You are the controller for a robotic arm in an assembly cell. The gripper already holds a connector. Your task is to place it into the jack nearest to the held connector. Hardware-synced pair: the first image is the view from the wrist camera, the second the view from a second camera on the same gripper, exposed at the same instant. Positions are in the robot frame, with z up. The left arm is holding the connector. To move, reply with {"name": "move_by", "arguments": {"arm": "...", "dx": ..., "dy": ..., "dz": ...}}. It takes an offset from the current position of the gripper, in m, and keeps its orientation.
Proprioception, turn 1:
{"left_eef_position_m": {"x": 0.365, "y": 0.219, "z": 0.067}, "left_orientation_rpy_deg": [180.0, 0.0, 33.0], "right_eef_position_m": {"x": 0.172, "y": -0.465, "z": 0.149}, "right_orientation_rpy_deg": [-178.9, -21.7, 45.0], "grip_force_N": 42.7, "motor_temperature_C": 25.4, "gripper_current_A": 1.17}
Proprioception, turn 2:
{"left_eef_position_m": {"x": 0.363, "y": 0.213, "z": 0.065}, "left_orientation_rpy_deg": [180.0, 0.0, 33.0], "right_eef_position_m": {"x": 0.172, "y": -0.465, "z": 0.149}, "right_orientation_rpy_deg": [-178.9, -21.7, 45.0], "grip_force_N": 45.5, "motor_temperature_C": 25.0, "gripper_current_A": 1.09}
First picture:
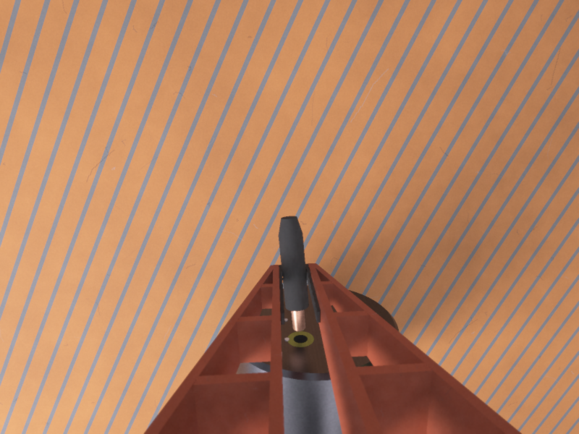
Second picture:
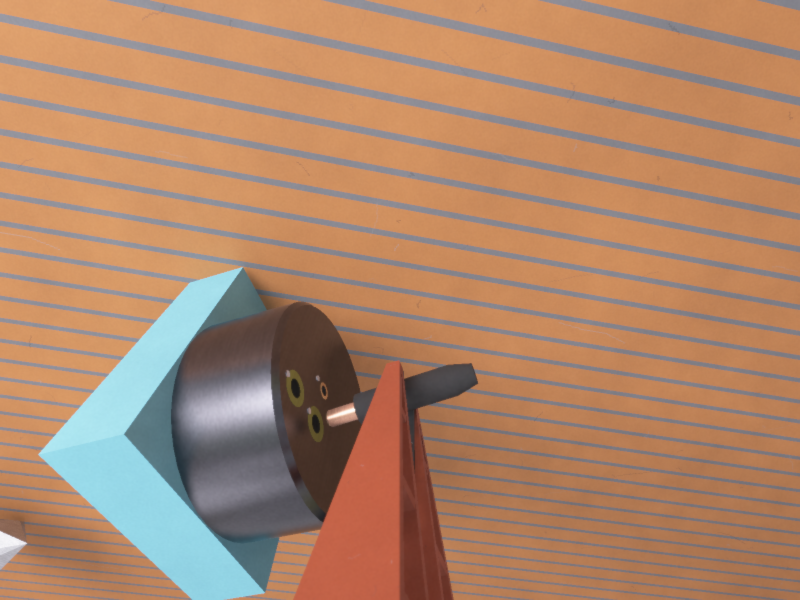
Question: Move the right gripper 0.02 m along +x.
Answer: {"name": "move_by", "arguments": {"arm": "right", "dx": 0.020, "dy": 0.000, "dz": 0.000}}
